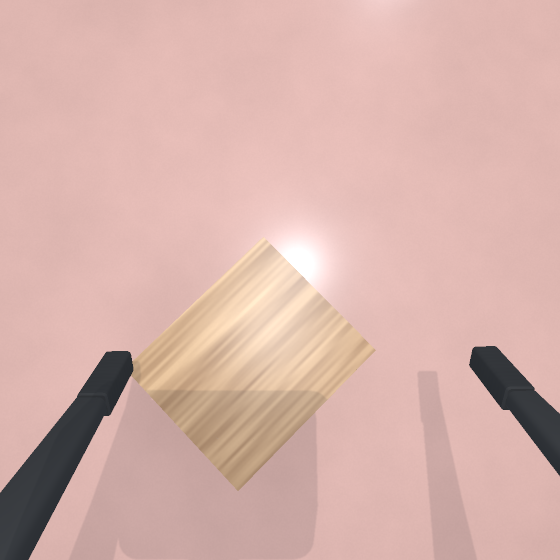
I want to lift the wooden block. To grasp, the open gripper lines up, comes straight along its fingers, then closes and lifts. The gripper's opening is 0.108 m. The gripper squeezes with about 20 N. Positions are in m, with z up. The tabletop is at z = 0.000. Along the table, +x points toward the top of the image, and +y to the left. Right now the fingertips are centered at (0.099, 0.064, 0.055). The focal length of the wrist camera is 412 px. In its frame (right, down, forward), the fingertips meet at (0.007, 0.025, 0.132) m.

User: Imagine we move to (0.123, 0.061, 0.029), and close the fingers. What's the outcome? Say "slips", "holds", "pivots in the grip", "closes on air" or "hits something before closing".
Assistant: slips
